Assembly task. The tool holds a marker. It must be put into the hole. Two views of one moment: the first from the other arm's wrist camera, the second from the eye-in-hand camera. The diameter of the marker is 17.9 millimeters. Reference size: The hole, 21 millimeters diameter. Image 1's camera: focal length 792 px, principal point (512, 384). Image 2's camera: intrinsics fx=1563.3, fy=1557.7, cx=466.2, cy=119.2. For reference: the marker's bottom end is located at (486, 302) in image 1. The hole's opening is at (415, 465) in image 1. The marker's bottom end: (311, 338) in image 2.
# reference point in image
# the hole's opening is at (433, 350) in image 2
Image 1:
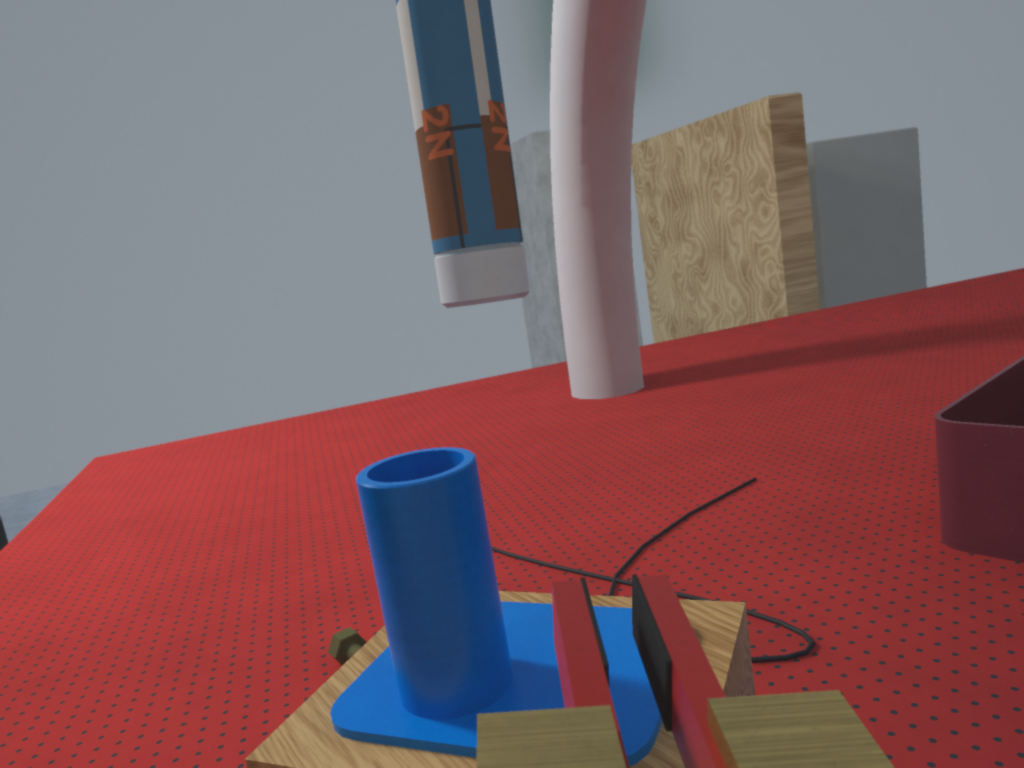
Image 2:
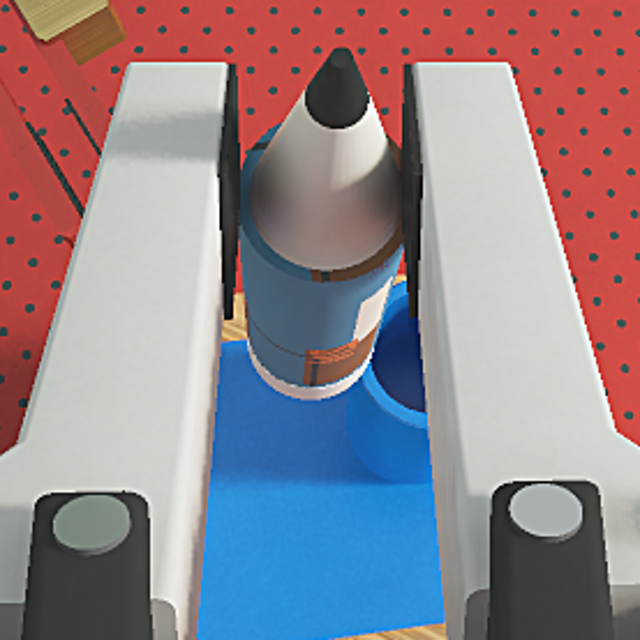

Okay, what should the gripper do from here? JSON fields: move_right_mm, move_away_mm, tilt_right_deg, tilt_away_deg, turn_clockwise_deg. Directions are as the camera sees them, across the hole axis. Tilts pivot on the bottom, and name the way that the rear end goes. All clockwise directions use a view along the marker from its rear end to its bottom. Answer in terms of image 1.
{"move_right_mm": -20.0, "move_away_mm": 6.5, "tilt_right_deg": -1, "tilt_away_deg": -3, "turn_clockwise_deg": 0}
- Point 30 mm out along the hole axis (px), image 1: (390, 327)
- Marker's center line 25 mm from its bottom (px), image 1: (468, 174)
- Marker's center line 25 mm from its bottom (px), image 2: (315, 298)
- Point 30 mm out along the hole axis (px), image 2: (449, 298)
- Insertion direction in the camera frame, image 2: [-0.10, 0.39, 0.92]
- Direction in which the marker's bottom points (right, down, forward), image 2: [-0.12, 0.33, 0.94]
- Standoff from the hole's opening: 32.3 mm
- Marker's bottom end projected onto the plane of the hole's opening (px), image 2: (309, 390)
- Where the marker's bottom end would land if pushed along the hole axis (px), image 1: (511, 456)
